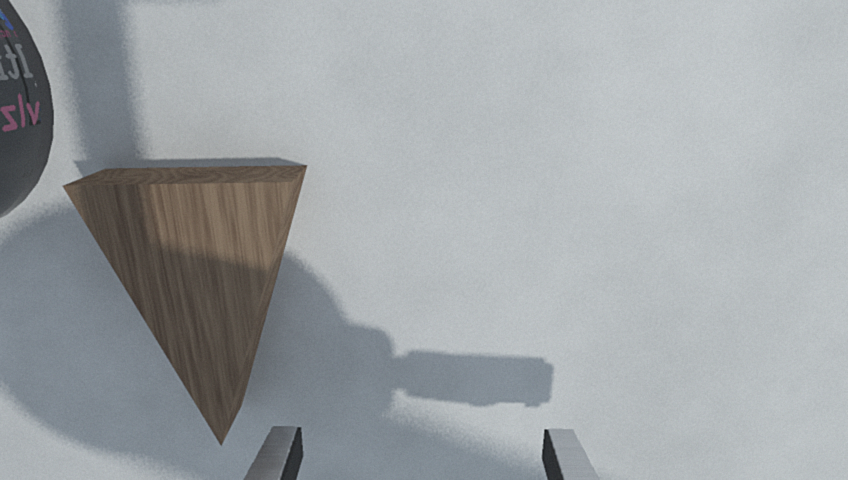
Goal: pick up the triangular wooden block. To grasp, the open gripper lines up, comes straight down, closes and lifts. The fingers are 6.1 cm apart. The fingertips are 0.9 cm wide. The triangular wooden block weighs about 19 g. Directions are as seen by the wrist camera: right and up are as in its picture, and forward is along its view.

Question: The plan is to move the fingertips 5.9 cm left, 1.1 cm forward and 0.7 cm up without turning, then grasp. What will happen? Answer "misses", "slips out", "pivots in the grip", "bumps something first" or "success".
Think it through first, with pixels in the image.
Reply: Open fingertips: (97, 400) and (320, 402)
Their height above the table: 0.8 cm
Way in: clear.
The fingers overlap it by 1.0 cm from their tips.
Width at the pads: 0.7 cm
Once gripped, the pads press on it about 20° from head-on.
Weight: about 19 g
Center of mass: (207, 267), 4.0 cm horizontally from the middle of where it's gripped
The pads can hold that.
Answer: success
